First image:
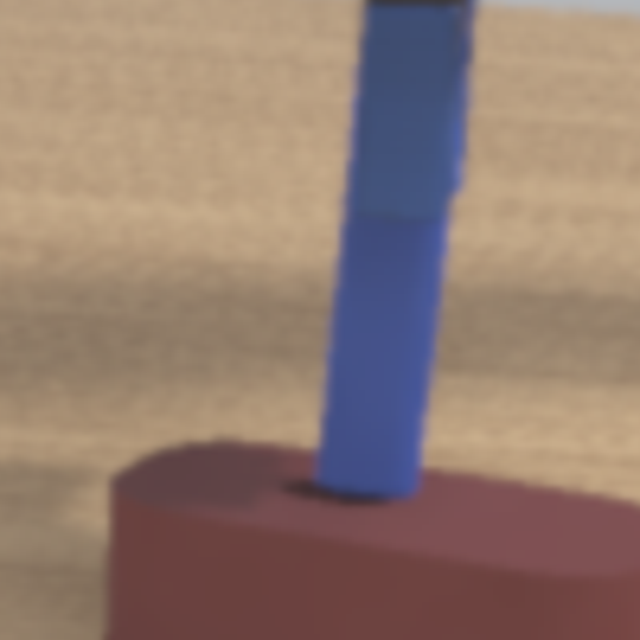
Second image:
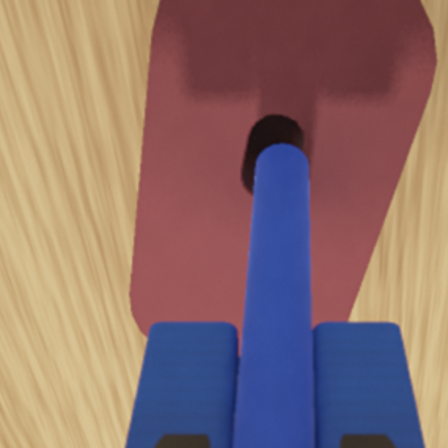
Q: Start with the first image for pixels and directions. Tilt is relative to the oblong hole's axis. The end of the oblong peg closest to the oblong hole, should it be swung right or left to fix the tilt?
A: It should be swung right.

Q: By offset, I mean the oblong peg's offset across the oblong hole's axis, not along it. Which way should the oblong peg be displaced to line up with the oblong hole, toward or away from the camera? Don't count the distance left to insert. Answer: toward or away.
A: toward

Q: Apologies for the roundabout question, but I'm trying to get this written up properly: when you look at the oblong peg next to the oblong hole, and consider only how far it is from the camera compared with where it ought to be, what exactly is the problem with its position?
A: It's too far from the camera

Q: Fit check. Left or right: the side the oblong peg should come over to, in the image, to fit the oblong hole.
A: Left
